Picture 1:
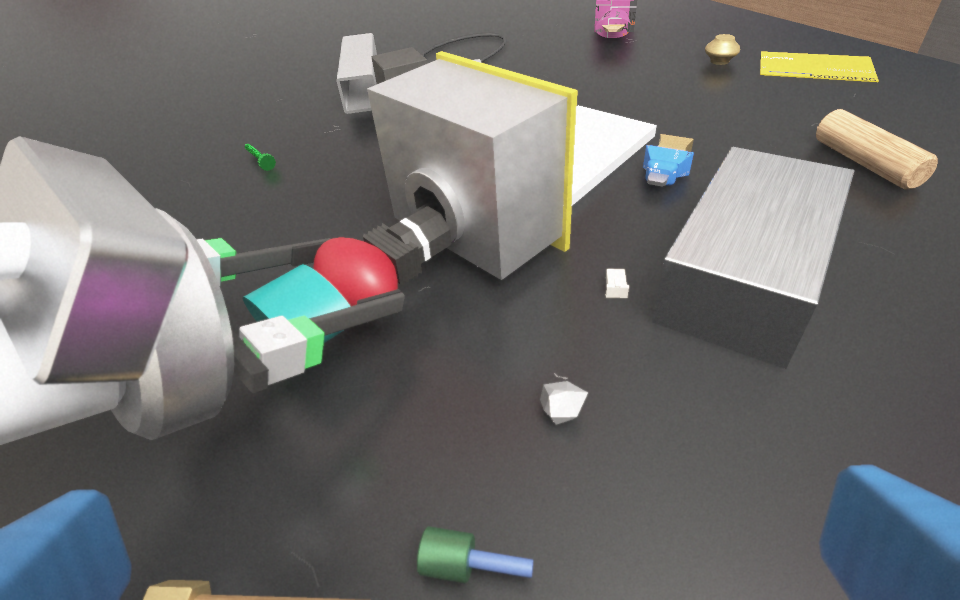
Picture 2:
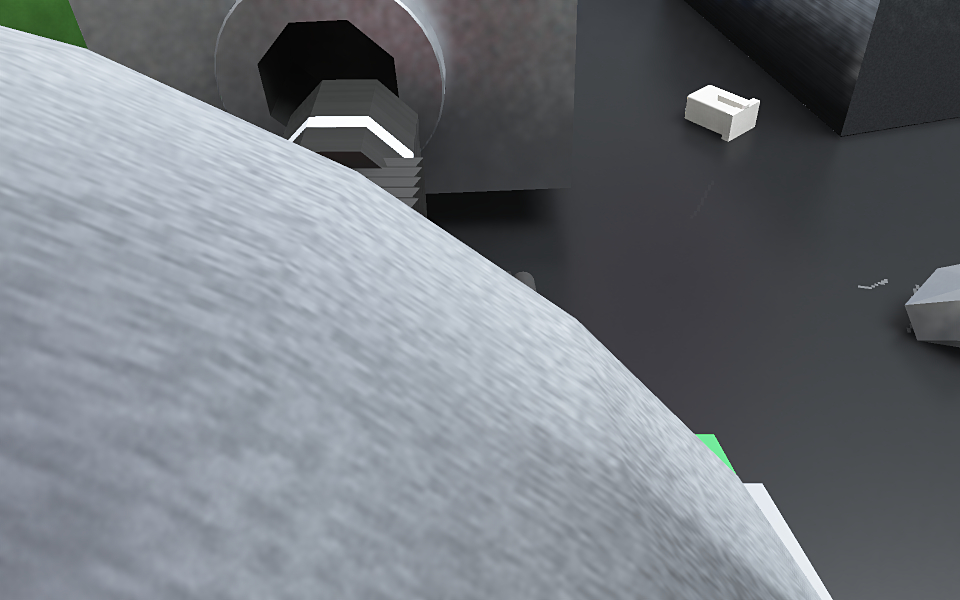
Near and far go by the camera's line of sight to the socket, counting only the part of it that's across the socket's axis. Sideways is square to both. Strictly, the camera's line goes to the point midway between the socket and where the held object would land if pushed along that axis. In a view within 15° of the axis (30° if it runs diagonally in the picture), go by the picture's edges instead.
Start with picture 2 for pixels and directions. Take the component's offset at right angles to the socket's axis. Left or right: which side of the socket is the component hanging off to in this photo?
right
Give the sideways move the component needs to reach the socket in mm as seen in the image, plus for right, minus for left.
-7.0 mm
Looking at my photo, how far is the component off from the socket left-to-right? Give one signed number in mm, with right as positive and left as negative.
+7.0 mm
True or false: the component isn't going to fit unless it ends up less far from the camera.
True
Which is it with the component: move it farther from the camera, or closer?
Move it closer to the camera, 7.4 mm.
